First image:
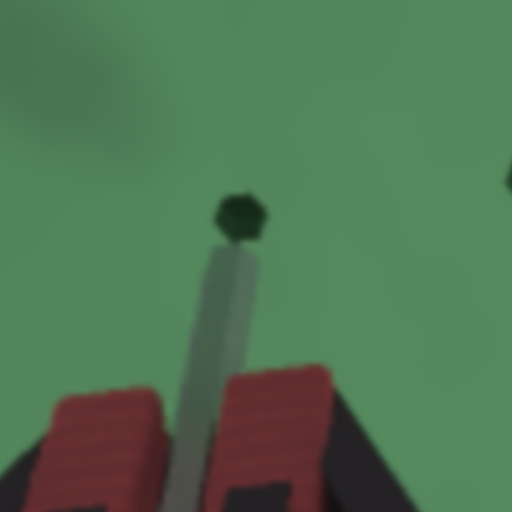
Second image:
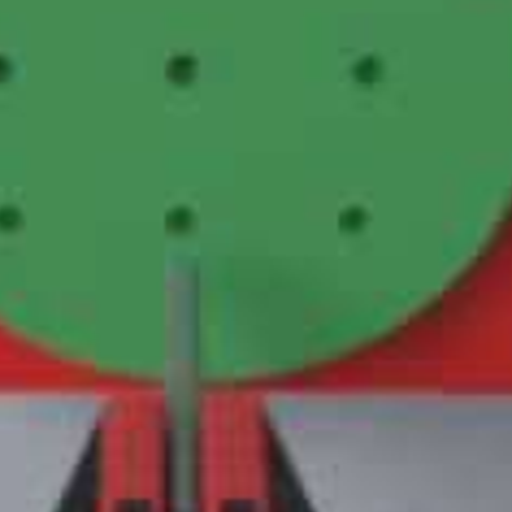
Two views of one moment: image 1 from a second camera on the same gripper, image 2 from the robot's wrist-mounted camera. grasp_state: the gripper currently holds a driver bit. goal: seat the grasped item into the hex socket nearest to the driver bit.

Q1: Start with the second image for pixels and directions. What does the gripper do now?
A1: It's lined up and straight, so slide it straight in.

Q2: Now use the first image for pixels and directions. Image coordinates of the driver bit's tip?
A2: [232, 265]

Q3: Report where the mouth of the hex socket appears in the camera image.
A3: [241, 218]

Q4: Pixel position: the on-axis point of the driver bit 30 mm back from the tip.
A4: [196, 470]

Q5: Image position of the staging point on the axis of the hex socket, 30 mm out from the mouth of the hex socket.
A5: [207, 406]

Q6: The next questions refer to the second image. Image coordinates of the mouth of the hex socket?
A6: [181, 221]

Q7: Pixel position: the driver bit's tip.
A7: [182, 267]

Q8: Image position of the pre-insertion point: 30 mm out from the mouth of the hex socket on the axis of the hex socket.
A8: [183, 396]

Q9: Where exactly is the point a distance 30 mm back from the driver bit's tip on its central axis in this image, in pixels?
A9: [183, 458]

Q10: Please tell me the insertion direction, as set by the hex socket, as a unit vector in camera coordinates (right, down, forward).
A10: [0.00, -0.68, 0.73]

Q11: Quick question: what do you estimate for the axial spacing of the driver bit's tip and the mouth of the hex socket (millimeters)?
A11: 9 mm

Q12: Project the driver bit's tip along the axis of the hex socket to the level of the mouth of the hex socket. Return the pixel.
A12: [181, 221]

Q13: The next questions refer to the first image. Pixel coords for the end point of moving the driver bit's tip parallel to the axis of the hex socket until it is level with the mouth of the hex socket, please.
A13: [240, 217]

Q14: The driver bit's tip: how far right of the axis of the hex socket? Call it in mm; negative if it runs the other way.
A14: 0
